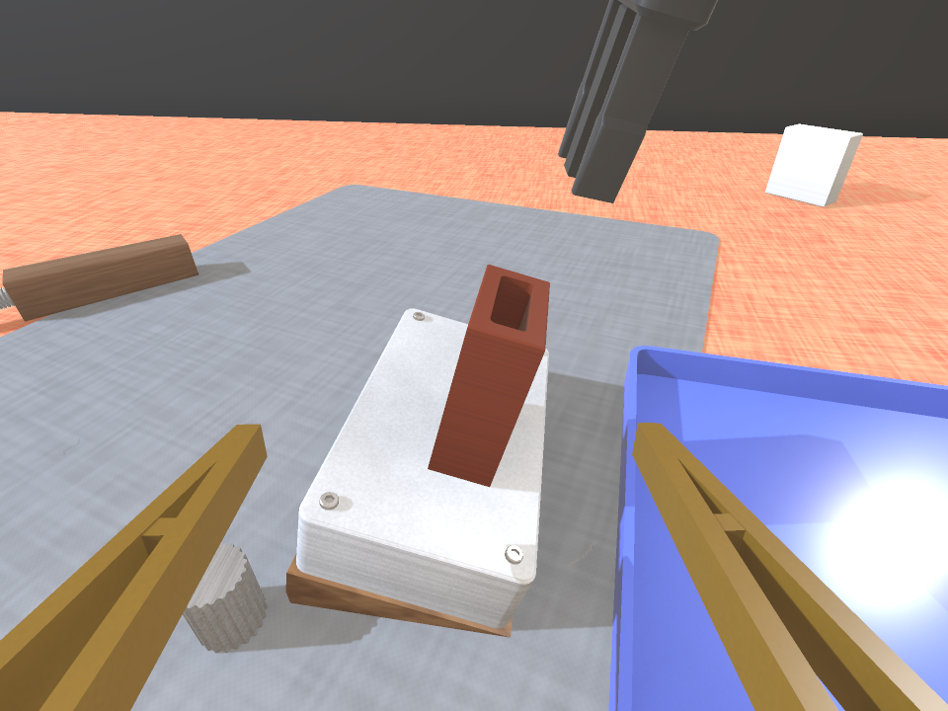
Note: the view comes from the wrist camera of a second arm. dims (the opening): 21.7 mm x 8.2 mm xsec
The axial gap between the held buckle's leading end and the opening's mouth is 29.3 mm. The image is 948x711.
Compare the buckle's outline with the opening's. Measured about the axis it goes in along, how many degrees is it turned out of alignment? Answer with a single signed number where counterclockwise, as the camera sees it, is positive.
+11 degrees
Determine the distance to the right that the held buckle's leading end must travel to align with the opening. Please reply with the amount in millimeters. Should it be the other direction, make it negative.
-5.0
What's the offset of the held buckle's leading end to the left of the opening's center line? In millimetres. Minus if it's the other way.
-5.0
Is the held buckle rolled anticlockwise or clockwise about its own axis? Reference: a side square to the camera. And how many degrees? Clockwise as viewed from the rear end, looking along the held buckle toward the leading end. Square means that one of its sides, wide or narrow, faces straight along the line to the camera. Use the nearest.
anticlockwise, 18°
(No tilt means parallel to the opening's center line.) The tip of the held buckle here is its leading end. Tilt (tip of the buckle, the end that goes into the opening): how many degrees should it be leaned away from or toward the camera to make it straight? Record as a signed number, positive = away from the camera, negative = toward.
-5°
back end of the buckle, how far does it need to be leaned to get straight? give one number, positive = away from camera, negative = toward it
+5°
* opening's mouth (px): [513, 301]
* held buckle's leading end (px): [583, 176]
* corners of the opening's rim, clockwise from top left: [501, 274], [534, 284], [528, 332], [489, 321]
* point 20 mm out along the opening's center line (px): [542, 216]
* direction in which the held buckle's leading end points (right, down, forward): [-0.22, 0.73, 0.65]
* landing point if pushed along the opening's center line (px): [535, 307]
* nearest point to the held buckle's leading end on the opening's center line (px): [557, 169]
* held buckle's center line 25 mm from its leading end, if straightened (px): [641, 20]
